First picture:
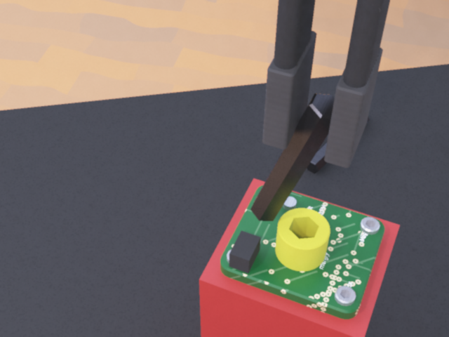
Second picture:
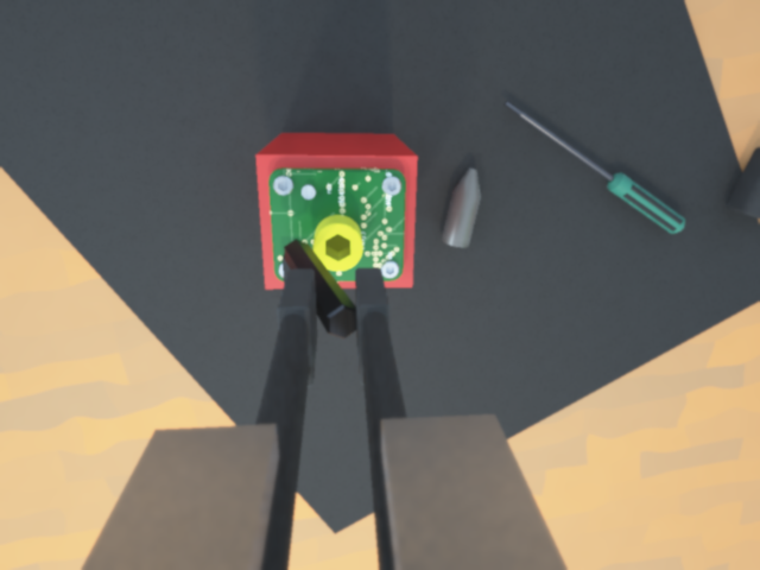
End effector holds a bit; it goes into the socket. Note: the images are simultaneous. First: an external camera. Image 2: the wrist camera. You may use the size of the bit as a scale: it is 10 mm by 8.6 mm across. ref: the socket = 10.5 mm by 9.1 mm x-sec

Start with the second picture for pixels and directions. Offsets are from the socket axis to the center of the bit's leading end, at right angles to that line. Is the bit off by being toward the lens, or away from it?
Away from the lens, 2.8 mm.
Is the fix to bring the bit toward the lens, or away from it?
Toward the lens, 2.8 mm.
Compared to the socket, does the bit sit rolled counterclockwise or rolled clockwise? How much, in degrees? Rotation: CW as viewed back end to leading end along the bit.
Counterclockwise, 0.8°
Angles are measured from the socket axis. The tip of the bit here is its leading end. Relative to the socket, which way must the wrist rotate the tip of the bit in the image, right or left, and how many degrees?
Right, 16.4 degrees
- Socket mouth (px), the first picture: (303, 227)
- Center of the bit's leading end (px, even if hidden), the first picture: (263, 210)
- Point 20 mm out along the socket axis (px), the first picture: (309, 188)
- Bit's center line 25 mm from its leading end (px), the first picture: (287, 171)
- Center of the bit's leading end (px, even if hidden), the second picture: (296, 251)
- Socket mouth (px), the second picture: (338, 247)
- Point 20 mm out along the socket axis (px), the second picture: (338, 265)
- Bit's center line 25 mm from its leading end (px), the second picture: (313, 277)
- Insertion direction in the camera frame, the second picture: [-0.08, -0.37, 0.93]
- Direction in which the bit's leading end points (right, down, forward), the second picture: [-0.36, -0.39, 0.85]
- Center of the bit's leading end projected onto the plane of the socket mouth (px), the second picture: (296, 249)
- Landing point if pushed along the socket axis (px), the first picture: (263, 215)
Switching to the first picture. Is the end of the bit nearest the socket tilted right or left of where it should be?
left
